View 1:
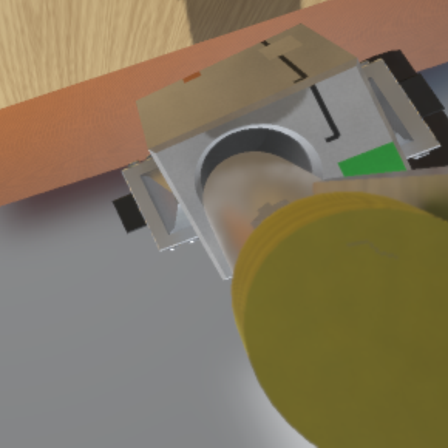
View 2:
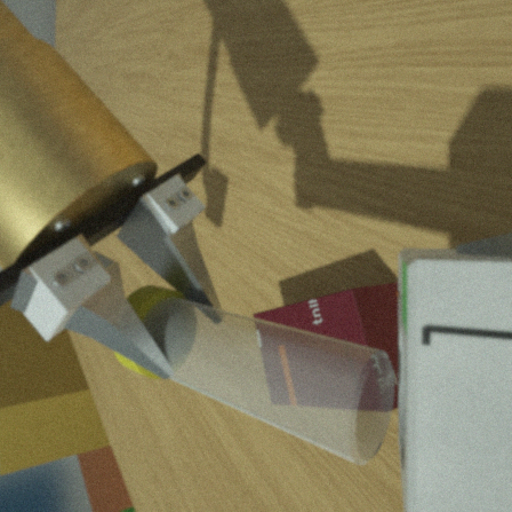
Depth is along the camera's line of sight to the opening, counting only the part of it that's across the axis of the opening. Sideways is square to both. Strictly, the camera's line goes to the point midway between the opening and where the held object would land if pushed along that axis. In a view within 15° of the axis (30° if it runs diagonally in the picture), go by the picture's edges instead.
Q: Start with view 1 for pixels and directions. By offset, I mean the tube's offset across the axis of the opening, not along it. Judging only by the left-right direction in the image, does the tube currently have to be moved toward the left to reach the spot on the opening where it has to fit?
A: No
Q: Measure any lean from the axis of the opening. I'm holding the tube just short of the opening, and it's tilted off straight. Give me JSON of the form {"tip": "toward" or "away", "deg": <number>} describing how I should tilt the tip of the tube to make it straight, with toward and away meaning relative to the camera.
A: {"tip": "toward", "deg": 20}
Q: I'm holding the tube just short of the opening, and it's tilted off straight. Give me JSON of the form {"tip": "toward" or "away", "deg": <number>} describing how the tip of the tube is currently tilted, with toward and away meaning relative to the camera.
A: {"tip": "away", "deg": 20}
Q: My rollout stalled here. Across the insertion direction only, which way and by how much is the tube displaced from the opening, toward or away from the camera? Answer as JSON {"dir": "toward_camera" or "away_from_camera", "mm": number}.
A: {"dir": "away_from_camera", "mm": 3}
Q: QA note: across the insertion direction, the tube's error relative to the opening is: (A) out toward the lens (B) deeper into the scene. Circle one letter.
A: B
